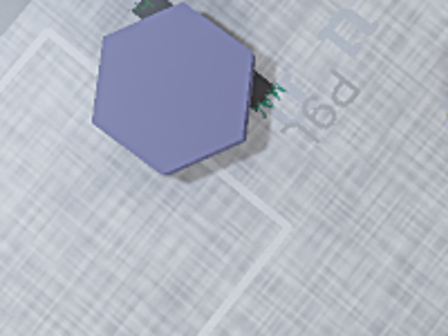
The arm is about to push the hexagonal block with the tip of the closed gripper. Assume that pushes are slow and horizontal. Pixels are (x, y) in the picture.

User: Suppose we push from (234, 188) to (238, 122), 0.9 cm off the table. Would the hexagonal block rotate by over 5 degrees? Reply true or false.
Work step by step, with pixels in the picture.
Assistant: In the picture, it goes mostly up.
The center of mass is at (175, 89).
The push's line passes right of the center of mass.
Pushing up, right of the center of mass, turns it counterclockwise.
Answer: true
